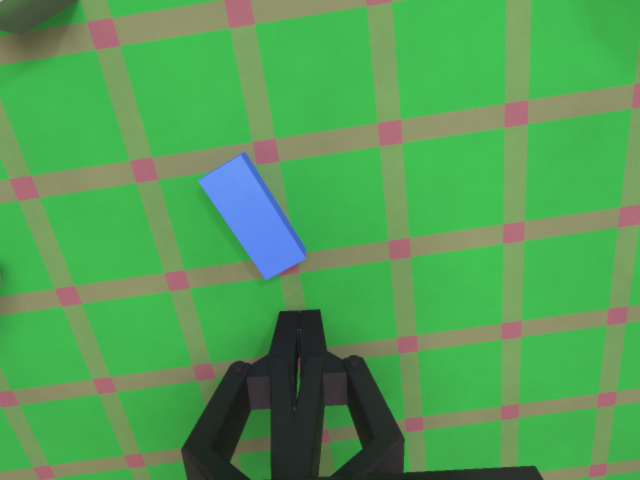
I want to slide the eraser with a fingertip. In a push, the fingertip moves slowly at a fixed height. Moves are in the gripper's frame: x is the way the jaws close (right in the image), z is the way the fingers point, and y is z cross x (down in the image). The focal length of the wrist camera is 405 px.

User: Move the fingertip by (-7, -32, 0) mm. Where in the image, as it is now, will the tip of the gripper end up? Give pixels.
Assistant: (279, 261)

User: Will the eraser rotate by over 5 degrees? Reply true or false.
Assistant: false
